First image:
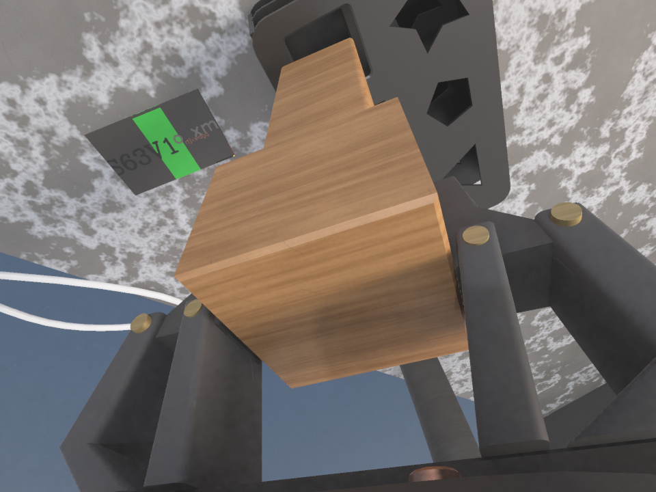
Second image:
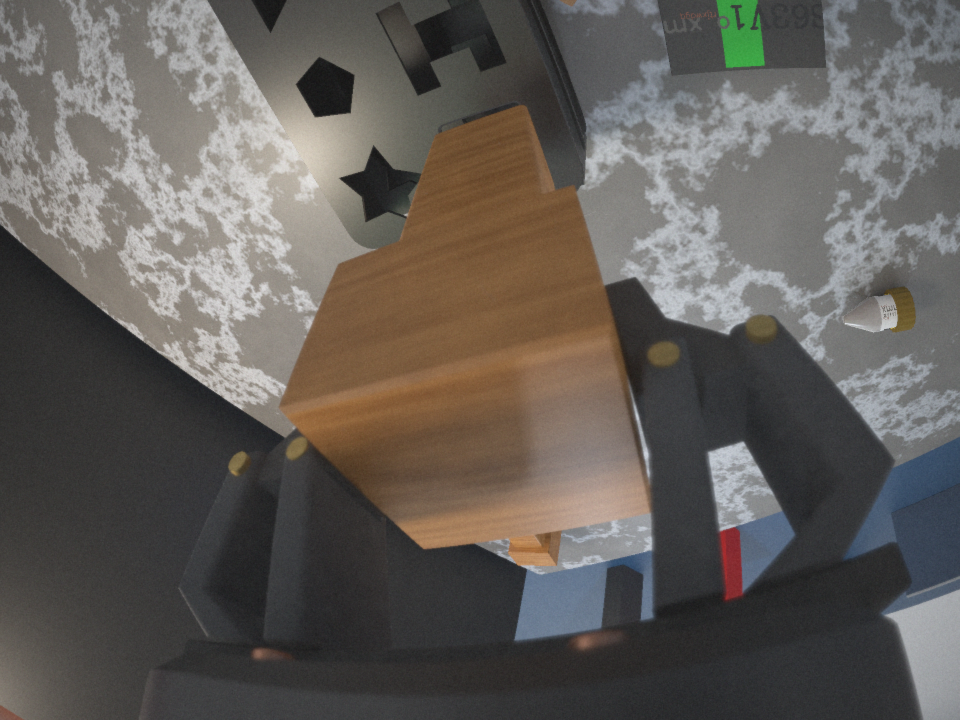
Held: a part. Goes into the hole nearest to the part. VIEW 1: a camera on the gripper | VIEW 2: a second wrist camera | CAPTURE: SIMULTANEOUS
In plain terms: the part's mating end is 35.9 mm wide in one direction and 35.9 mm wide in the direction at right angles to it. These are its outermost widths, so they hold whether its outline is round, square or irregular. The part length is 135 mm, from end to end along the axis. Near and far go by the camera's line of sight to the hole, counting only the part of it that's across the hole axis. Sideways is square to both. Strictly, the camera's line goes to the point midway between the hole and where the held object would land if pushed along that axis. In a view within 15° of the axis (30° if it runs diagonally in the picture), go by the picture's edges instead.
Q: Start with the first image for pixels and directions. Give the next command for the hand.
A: Swing the part's back end 10 degrees right and 3 degrees up in the image, pivoting on its leading end. Shift the part 5 mm right and 8 mm up in the image. Then guide it straight in.
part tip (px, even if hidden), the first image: (329,88)
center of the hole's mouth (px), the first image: (330,57)
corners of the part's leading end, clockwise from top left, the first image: (283,68), (350,39), (372,107), (311,130)
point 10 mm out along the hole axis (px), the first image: (333,62)
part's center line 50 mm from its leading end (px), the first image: (332,136)
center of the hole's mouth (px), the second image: (493,151)
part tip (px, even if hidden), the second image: (495,159)
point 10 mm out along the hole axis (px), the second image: (489,160)
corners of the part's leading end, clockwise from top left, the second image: (437,136), (523,106), (550,184), (470,209)
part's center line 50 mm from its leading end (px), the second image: (494,221)
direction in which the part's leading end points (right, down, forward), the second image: [0.03, -0.70, 0.72]
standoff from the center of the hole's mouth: 26 mm
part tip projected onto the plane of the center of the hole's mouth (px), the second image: (505,136)
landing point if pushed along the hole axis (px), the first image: (320,73)
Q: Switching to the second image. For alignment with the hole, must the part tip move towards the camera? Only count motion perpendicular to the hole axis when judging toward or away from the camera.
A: no
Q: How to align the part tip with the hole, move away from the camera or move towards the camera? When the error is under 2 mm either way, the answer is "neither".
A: away
